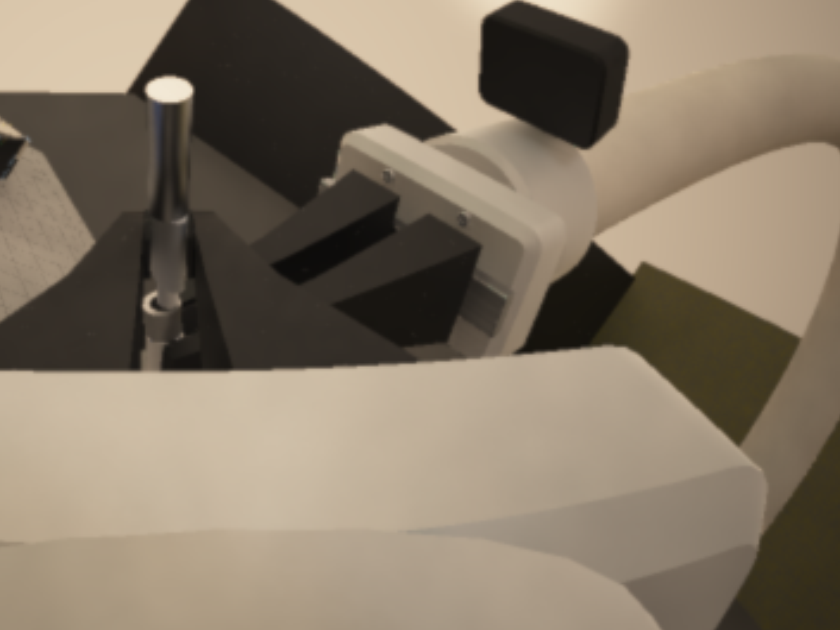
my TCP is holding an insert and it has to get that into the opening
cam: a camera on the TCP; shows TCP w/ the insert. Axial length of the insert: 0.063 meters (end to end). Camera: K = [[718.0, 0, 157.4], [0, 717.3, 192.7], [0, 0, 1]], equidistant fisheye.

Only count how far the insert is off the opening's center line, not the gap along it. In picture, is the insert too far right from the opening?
Yes
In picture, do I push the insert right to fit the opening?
No
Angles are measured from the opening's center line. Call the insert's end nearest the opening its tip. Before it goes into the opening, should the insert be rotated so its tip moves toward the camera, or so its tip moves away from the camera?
It should be rotated so its tip moves toward the camera.
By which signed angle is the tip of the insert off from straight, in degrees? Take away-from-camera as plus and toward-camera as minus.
+8.7°
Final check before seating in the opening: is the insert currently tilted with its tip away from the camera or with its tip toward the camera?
It is tilted with its tip 8.7° away from the camera.
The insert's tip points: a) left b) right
a
